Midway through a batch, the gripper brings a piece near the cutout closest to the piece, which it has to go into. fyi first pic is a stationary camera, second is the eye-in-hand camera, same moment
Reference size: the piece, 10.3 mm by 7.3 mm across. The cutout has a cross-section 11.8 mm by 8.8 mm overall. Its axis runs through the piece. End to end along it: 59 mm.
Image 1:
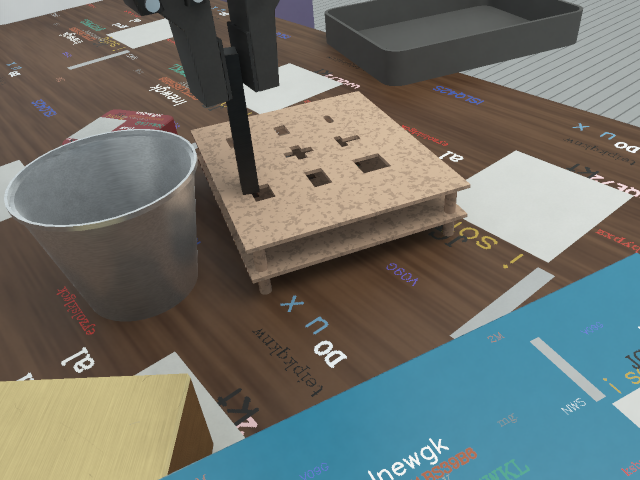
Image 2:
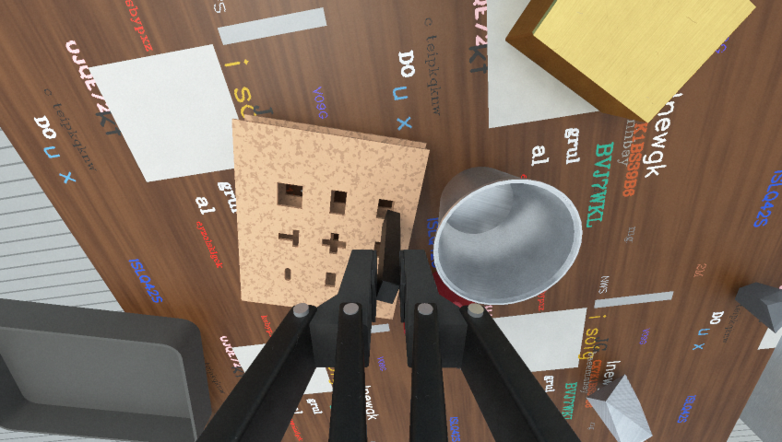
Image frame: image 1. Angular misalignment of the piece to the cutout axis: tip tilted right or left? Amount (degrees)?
1 deg left
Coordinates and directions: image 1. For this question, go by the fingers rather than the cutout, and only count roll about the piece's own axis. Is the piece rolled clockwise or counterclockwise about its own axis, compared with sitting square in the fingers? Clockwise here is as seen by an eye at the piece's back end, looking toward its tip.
Clockwise
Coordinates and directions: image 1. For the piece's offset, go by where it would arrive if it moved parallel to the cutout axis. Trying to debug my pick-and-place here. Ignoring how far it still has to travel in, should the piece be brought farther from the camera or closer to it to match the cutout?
Closer
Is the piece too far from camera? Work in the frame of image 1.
Yes
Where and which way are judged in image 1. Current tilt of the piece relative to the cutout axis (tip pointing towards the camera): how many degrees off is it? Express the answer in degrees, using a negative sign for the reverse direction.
3
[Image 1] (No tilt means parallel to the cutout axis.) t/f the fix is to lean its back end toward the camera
true
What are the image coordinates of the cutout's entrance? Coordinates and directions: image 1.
(262, 192)
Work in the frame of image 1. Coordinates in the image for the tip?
(250, 188)
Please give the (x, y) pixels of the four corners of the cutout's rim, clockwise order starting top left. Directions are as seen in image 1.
(248, 188), (267, 183), (275, 196), (256, 201)
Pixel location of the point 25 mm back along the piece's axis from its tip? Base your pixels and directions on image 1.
(241, 135)
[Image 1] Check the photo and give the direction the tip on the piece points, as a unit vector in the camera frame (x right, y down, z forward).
[0.08, 0.83, 0.56]
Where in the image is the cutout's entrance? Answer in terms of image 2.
(385, 209)
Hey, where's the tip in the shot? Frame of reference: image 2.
(391, 218)
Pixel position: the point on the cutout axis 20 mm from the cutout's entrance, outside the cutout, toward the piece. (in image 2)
(385, 226)
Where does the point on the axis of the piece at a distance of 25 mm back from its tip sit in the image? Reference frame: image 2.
(389, 244)
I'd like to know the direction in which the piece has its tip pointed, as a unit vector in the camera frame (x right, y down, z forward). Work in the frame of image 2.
[0.04, -0.48, 0.88]
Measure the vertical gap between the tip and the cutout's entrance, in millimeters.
0.5
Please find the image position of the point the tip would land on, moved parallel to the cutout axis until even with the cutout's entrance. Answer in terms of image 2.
(391, 218)
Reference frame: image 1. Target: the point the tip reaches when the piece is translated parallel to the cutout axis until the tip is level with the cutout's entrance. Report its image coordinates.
(250, 189)
